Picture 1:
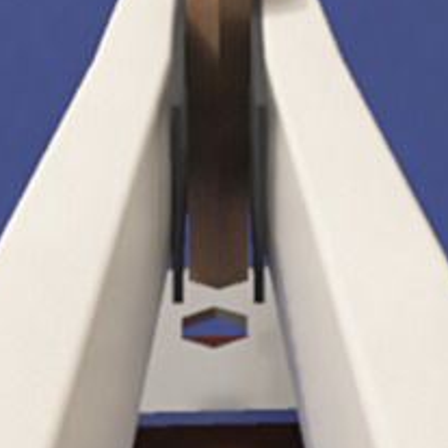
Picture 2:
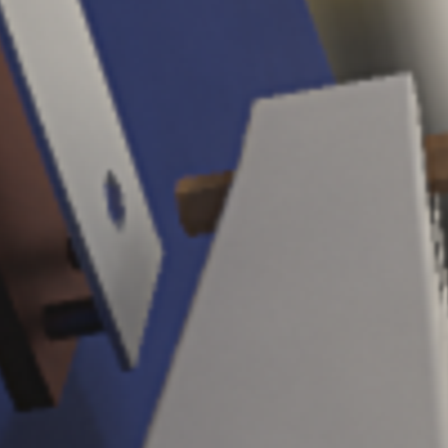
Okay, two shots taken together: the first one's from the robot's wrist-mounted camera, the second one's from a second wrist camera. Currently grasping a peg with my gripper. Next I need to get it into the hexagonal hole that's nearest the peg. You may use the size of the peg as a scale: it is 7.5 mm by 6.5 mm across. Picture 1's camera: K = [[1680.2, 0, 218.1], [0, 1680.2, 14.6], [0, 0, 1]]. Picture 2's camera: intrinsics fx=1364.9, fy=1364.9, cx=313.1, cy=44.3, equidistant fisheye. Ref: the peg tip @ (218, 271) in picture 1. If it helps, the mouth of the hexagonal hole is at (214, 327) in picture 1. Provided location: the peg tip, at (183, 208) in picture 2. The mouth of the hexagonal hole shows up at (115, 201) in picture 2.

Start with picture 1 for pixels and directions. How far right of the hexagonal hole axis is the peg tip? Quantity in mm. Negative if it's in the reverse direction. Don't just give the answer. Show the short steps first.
Tip at (218, 271), hexagonal hole at (214, 327)
Gap along the axis ≈ 9.5 mm
Pushed straight in, it lands at (221, 346)
Its miss has a component of 6.0 px right
Scale that way ≈ 9.04 px/mm
Offset = 6.0 / 9.04 = 0.7 mm
=> +0.7

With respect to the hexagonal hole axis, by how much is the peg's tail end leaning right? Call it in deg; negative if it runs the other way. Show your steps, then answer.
Tip at (218, 271)
30 mm back along its center line: (218, 12)
If it were straight, that would be at (209, 14)
The difference has a component of 9.1 px right
At about 9.93 px/mm, that's 9.1 / 9.93 = 0.9 mm
Its tail end leans asin(0.9 / 30) = 2° that way, so its tip points left
=> +2

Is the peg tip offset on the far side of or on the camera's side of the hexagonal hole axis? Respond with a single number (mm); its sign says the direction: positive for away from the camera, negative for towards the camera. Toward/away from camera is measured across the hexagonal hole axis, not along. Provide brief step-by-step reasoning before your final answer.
Picture 1: tip at (218, 271), hexagonal hole at (214, 327)
Picture 2: tip at (183, 208), hexagonal hole at (115, 201)
Let g be the gap along the axis, d the offset away from picture 1's camera, and s the offset to the right in picture 1
s ≈ 0.7 mm
In picture 1 it looks 5.8 mm out along the axis: 0.84 g + 0.55 d = 5.8
In picture 2 it looks 2.5 mm across the axis (down is positive): -0.48 d + 0.88 s = 2.5
Solving: g = 9.5 mm, d = -3.9 mm
=> -3.9

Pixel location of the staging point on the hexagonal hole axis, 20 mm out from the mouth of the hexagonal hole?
(208, 168)

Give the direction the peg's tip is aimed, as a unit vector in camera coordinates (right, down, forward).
[0.00, 0.93, 0.38]

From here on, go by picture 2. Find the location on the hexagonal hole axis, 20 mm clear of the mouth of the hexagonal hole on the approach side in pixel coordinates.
(264, 172)

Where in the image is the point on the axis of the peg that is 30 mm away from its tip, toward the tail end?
(419, 168)

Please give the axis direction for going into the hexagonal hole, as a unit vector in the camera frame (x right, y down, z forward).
[-0.97, 0.20, 0.12]

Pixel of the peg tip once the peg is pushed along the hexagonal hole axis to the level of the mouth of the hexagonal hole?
(112, 221)
